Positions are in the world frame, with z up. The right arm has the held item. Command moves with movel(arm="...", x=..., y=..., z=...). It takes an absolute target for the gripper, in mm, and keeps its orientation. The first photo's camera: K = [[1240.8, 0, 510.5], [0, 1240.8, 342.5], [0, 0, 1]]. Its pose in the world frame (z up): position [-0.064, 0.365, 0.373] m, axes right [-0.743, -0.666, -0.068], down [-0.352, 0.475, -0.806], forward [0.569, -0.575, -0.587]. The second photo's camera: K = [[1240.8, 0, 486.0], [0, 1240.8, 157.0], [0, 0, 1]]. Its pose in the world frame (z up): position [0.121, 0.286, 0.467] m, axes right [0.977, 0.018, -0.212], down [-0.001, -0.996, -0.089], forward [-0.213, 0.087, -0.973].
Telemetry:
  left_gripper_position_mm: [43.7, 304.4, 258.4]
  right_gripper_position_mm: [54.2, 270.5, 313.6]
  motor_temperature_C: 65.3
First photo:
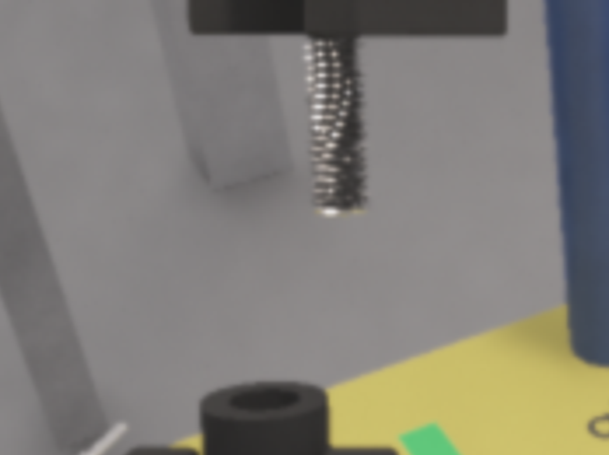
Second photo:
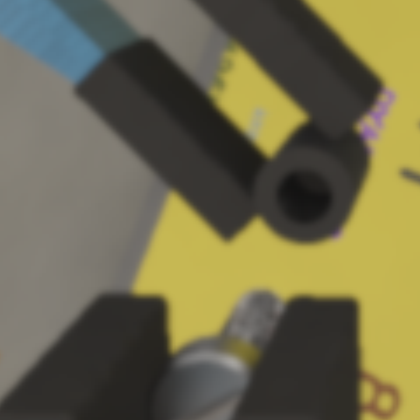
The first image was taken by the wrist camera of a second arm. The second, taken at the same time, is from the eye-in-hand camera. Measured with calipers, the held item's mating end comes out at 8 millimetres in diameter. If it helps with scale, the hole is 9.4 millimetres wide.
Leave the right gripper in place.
movel(arm="right", x=54.2, y=270.5, z=313.6)
